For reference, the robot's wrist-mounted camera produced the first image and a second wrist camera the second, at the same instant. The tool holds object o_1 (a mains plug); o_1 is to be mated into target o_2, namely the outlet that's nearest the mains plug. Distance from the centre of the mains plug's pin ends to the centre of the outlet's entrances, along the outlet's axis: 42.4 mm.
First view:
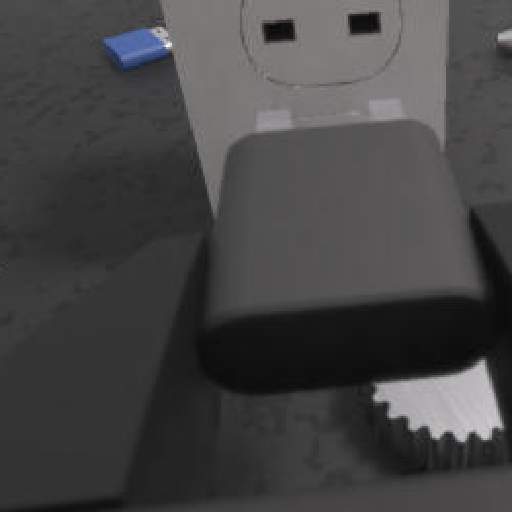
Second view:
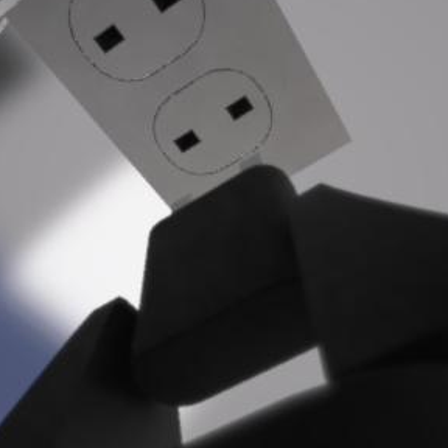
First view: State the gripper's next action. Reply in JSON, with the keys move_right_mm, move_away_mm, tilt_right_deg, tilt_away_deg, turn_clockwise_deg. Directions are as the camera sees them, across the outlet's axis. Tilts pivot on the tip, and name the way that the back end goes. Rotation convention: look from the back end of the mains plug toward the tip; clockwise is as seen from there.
{"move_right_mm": 0.0, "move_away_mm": -0.4, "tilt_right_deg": 0, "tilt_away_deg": 0, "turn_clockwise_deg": 0}
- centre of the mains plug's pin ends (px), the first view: (329, 112)
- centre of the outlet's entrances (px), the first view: (321, 28)
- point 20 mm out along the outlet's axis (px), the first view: (325, 62)
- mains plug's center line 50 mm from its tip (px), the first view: (346, 297)
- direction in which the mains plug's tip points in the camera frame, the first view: [-0.08, -0.57, 0.81]
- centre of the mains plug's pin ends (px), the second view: (218, 182)
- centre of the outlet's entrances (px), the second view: (213, 124)
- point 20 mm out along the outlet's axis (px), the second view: (215, 149)
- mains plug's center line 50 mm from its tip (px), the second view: (230, 313)
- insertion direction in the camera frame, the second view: [-0.08, -0.52, 0.85]
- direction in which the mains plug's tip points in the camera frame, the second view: [-0.08, -0.52, 0.85]
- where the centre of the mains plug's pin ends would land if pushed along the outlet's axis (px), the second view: (212, 123)
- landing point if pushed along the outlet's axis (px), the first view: (321, 29)
